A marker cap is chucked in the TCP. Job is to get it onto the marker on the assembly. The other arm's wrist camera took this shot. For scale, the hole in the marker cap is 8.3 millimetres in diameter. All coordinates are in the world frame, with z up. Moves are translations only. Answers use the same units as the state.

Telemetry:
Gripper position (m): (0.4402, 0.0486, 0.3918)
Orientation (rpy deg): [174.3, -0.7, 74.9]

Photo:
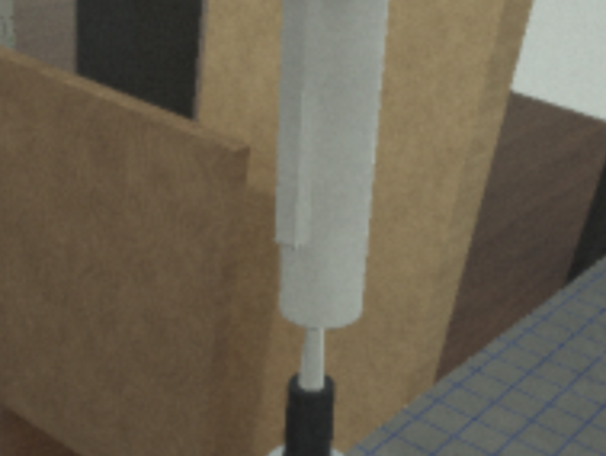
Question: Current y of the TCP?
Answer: 0.0486 m
